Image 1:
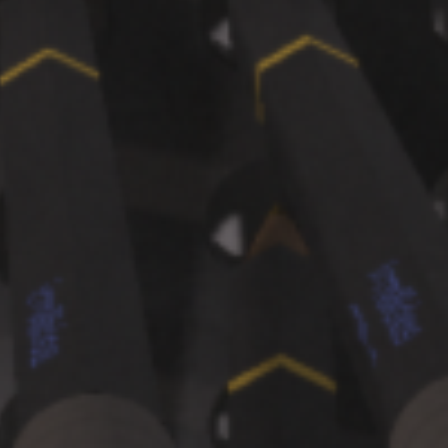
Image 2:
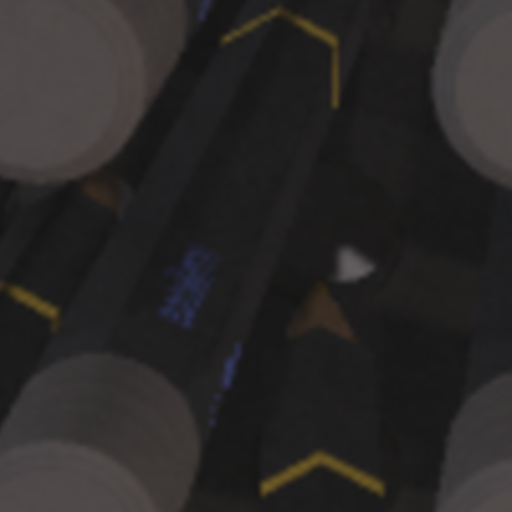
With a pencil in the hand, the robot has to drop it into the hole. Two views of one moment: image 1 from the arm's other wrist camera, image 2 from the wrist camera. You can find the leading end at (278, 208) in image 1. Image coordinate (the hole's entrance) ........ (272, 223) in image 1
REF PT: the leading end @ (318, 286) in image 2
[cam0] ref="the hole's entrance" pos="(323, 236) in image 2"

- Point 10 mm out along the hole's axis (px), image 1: (285, 258)
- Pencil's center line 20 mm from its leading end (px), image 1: (279, 283)
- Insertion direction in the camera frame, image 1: [-0.12, -0.49, 0.86]
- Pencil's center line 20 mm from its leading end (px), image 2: (319, 371)
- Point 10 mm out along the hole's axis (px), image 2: (310, 273)
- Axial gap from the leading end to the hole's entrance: 4.4 mm
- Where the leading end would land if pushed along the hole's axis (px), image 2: (323, 269)
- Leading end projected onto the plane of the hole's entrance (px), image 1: (273, 194)
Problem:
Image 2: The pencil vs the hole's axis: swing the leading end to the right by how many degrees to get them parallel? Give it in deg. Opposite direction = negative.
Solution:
6.3
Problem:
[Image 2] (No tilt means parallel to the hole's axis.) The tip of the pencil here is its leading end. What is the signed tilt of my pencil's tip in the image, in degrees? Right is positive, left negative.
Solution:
-6.3°
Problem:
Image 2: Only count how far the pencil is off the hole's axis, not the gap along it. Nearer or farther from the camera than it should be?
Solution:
farther
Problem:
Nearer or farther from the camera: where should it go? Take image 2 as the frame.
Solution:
nearer
